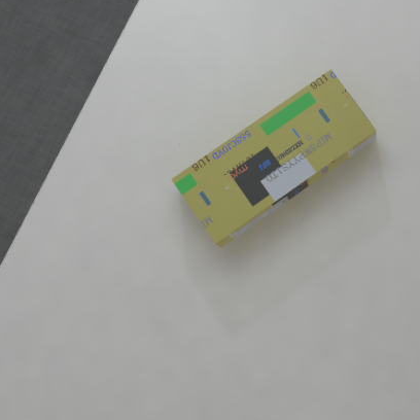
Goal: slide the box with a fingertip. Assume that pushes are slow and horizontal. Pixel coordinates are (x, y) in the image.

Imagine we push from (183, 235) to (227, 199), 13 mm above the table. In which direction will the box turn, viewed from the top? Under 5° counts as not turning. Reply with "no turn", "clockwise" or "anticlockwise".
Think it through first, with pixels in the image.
In the image, it goes mostly right.
The center of mass is at (276, 158).
The push's line passes through the center of mass.
Pushing right, through the center of mass, slides it with almost no turn.
Answer: no turn
